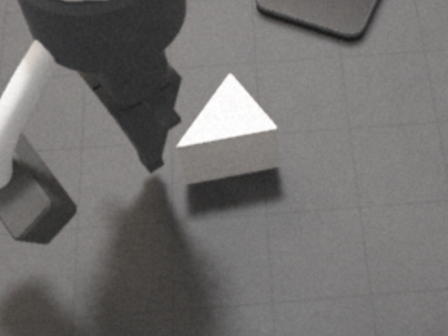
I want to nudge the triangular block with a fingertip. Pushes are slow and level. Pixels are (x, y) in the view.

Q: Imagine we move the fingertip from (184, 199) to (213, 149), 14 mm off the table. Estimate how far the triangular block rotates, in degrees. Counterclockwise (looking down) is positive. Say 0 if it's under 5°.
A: -46
